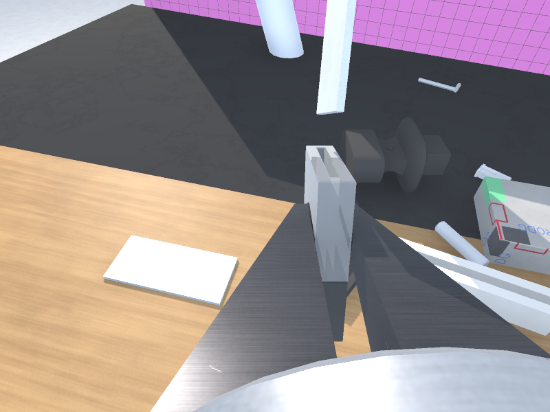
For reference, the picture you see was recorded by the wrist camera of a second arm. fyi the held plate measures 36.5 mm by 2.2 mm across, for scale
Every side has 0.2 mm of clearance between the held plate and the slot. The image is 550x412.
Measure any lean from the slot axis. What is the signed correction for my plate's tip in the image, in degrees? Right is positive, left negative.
3°

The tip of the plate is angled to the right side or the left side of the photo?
It is angled to the left side.

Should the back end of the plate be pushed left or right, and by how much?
Left, 3°

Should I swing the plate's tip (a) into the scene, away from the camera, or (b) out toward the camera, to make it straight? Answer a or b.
a

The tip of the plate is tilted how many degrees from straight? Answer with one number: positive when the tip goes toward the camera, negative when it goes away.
+10°

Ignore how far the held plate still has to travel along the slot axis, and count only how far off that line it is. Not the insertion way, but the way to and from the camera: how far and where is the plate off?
2.7 mm too far from the camera
